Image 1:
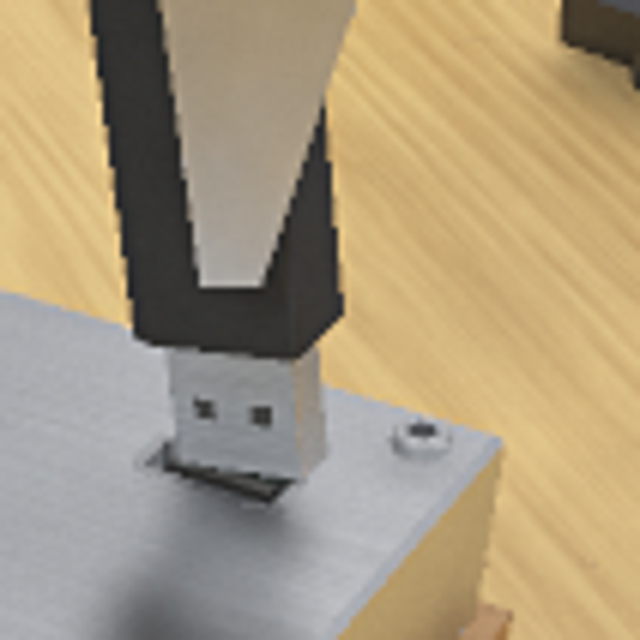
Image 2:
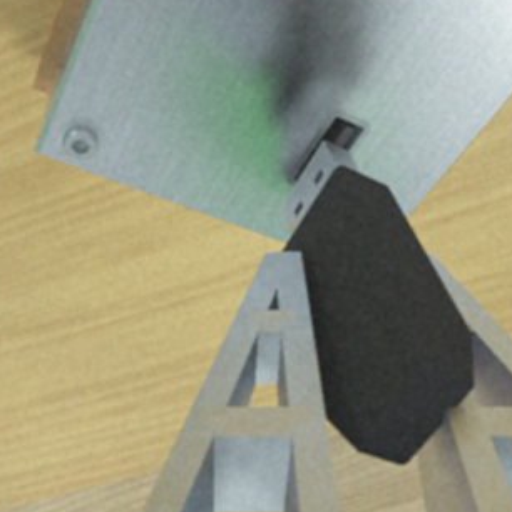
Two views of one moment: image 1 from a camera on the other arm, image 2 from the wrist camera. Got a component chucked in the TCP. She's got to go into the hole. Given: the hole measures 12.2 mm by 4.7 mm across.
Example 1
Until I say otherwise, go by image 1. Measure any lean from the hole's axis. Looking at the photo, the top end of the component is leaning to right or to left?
left
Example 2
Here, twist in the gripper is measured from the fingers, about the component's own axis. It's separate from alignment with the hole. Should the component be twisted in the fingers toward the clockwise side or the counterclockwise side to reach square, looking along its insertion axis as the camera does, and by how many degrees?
the counterclockwise side, 27.5 degrees
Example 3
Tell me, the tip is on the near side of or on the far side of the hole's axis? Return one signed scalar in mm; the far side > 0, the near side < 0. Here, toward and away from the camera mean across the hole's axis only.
-1.8
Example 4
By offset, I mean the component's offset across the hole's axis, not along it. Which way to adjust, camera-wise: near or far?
Far.
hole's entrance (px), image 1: x=218, y=471
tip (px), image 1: x=253, y=461
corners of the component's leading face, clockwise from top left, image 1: x=177, y=464, x=204, y=440, x=330, y=457, x=304, y=482
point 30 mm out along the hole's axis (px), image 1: x=249, y=152
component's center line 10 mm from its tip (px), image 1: x=241, y=353
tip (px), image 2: x=314, y=180
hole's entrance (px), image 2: x=327, y=154
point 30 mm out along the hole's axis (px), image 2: x=351, y=307
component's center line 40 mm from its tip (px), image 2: x=388, y=358
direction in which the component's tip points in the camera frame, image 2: [-0.09, -0.57, 0.82]
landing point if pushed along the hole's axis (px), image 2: x=313, y=169
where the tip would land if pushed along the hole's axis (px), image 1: x=251, y=485
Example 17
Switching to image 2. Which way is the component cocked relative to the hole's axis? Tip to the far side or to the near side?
far side
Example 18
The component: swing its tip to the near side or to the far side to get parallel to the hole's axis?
near side
